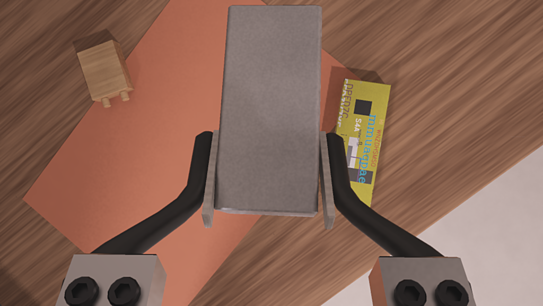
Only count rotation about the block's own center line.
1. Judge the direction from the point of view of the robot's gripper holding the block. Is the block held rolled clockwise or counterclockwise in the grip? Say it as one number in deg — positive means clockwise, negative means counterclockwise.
-4.7

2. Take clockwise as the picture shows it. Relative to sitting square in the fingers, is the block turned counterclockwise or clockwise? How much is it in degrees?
Counterclockwise, 4.7°

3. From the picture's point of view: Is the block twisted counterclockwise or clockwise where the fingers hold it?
Counterclockwise

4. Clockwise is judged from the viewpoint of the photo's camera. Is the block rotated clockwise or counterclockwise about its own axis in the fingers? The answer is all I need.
Counterclockwise
